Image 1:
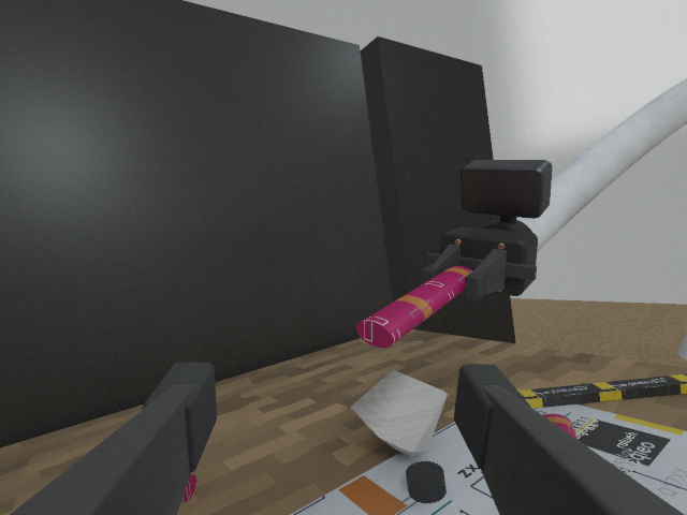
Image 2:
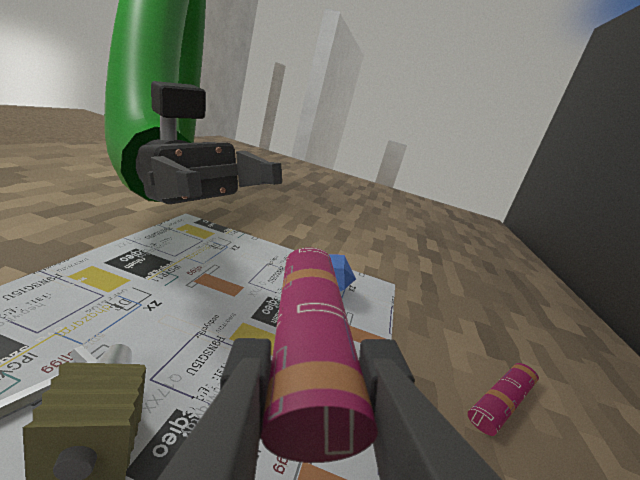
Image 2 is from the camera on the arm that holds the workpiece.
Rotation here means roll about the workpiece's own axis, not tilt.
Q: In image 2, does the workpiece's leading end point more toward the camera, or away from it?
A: away
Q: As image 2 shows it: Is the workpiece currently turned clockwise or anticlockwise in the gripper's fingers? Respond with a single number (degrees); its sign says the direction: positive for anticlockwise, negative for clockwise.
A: 3
